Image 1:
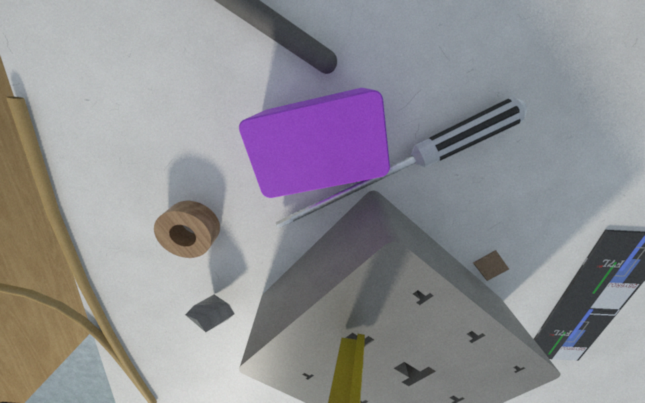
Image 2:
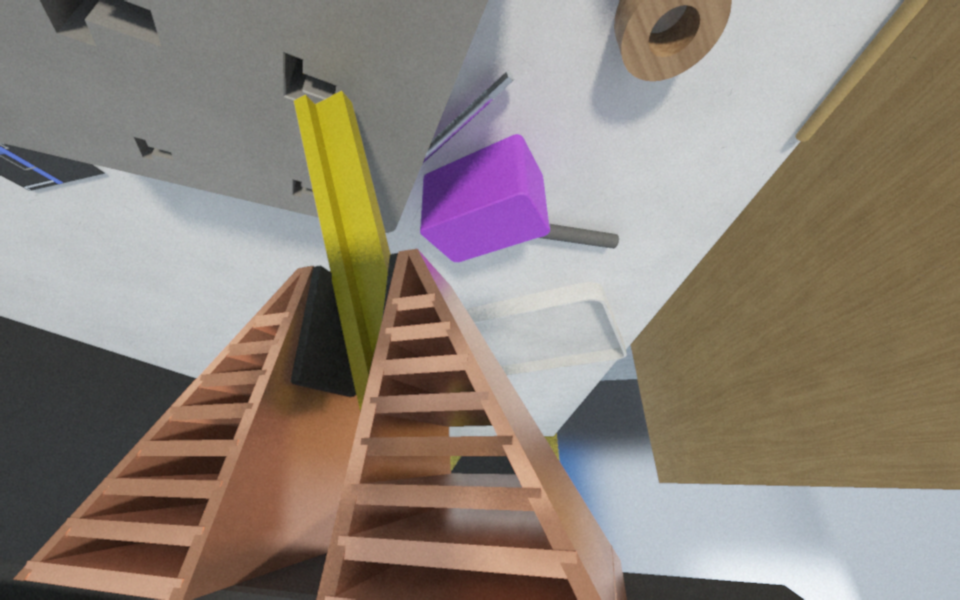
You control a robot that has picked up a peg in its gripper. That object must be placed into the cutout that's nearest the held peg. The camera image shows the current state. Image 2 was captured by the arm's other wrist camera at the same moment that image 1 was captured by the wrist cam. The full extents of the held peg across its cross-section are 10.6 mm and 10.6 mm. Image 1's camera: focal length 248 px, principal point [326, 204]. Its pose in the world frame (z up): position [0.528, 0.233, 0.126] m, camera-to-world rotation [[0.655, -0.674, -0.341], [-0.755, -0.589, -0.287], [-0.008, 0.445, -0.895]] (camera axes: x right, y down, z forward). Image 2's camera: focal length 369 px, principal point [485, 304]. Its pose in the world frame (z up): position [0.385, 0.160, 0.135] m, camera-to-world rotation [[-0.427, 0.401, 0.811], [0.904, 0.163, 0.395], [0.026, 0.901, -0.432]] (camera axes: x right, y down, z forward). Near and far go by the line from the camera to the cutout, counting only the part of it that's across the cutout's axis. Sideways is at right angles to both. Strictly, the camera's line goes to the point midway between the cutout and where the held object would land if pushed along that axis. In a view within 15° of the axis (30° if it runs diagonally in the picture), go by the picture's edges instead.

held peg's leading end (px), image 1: [352, 342]
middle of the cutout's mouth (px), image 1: [357, 340]
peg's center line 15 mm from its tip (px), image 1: [349, 369]
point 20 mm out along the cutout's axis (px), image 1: [362, 386]
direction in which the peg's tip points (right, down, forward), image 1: [0.20, -0.17, 0.96]
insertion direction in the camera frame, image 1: [0.01, -0.45, 0.90]
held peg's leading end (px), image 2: [327, 104]
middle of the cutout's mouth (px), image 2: [310, 85]
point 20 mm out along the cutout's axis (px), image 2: [294, 145]
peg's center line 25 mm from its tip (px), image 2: [349, 195]
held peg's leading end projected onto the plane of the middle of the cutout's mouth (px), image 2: [330, 95]
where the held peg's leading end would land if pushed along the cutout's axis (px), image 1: [352, 335]
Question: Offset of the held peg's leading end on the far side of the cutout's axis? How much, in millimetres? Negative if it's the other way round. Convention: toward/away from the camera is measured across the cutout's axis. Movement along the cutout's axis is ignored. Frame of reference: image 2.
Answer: 0.2
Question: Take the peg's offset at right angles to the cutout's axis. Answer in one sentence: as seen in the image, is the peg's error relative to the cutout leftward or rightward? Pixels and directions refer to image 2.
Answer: Its error is rightward.
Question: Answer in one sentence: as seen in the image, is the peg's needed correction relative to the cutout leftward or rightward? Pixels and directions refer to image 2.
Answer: Its needed correction is leftward.
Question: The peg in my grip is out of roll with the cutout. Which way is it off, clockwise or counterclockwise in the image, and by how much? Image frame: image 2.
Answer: Counterclockwise, by 42°.
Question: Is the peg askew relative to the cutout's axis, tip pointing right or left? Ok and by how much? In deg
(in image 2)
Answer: 20° left
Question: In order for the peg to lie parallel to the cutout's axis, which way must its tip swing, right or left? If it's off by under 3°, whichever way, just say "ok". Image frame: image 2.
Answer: right
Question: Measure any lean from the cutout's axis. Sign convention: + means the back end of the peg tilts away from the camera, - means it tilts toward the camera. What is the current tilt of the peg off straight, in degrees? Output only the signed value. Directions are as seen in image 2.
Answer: +2
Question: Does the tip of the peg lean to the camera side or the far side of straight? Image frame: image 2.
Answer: It leans to the camera side, by 2°.
